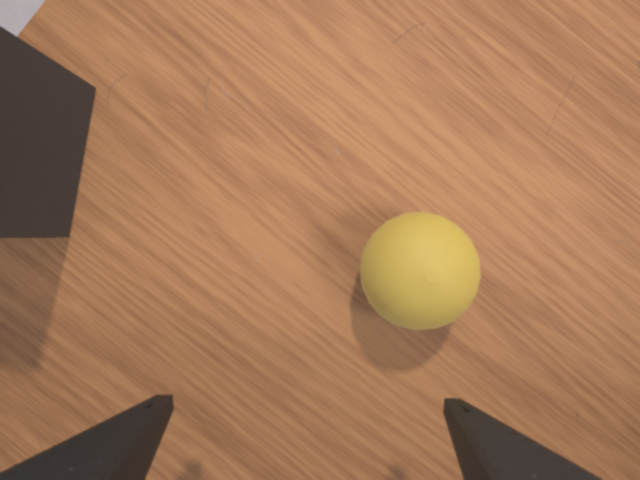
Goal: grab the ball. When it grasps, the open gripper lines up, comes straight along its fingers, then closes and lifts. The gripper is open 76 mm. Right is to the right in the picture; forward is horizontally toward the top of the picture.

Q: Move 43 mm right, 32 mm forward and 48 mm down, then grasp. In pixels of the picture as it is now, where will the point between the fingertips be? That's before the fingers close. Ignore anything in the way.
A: (422, 274)

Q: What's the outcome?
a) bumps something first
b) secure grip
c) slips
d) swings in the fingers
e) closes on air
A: b
